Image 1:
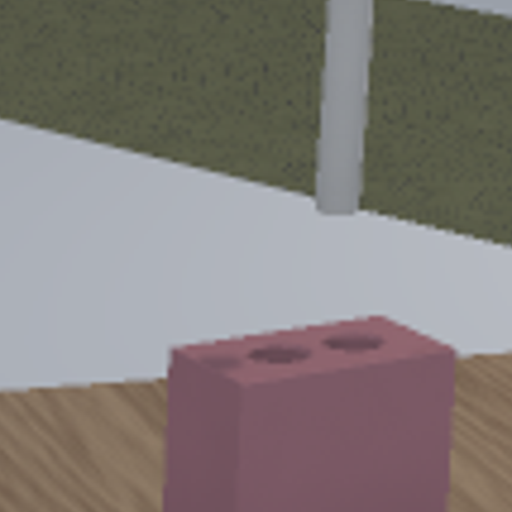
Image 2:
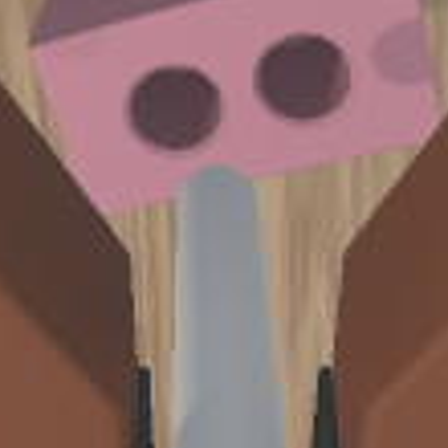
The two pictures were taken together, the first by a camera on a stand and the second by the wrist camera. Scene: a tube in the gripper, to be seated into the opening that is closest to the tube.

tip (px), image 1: (336, 210)
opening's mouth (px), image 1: (351, 340)
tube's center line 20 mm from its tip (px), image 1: (342, 123)
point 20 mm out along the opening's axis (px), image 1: (355, 254)
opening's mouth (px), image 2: (176, 111)
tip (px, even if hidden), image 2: (216, 197)
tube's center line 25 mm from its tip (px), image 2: (221, 289)
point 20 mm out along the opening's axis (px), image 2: (176, 165)
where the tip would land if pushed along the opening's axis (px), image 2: (210, 110)
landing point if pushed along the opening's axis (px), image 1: (330, 342)
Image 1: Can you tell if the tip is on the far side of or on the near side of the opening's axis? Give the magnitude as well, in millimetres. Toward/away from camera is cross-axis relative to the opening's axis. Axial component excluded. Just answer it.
1.7 mm to the near side
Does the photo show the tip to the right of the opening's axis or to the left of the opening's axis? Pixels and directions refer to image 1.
left
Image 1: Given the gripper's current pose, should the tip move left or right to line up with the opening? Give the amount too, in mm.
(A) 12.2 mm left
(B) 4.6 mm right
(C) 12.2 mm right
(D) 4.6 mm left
B
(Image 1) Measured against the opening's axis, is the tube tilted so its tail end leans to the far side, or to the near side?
near side
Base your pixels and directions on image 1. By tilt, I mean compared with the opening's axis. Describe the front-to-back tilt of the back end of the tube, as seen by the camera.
Leaning toward the camera
